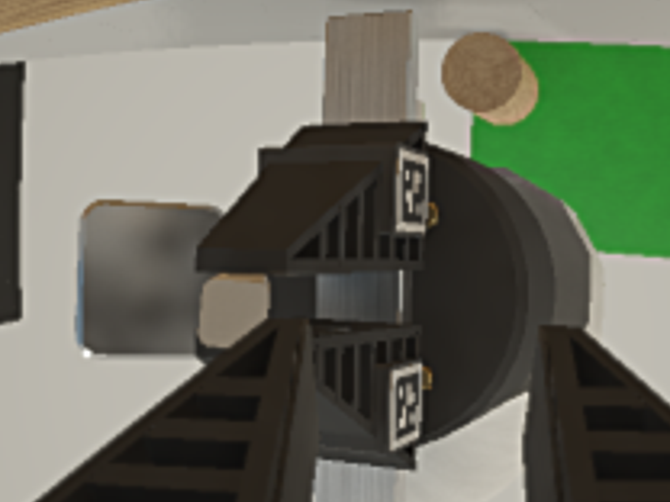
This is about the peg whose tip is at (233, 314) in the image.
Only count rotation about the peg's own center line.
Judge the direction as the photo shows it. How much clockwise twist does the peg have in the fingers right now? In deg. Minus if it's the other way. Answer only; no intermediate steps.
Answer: 5
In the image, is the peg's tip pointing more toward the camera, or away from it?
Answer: Toward
